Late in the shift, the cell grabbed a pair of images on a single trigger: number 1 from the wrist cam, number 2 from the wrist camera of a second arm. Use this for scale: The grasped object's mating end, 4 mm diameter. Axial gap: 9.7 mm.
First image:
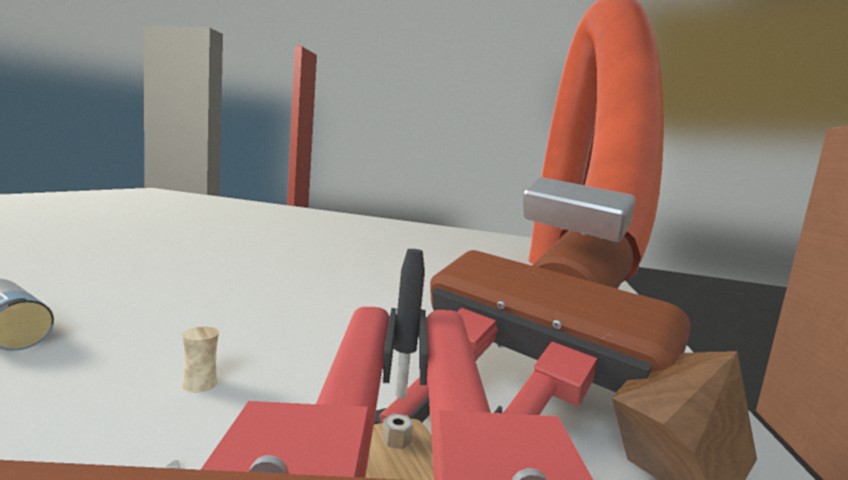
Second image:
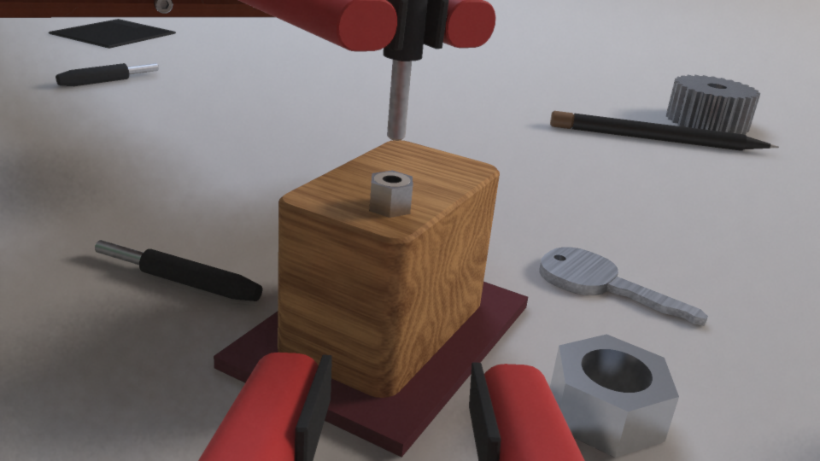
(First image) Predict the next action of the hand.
It's lined up and straight, so slide it straight in.
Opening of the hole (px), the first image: (398, 421)
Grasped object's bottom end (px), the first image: (400, 396)
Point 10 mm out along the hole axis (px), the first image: (401, 395)
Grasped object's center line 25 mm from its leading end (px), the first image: (407, 329)
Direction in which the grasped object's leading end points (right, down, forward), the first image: [-0.10, 0.98, 0.17]
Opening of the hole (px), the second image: (392, 179)
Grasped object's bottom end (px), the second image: (395, 138)
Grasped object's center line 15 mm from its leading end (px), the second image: (401, 70)
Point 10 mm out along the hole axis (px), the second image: (395, 137)
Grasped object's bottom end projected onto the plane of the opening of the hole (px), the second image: (392, 179)
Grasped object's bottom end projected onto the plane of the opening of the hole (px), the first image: (398, 421)
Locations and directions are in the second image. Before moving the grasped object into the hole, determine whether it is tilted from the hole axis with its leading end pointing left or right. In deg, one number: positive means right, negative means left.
0
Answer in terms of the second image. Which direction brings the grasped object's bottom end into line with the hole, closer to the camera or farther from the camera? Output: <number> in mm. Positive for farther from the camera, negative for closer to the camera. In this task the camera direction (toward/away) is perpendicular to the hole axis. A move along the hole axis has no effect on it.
-0.1
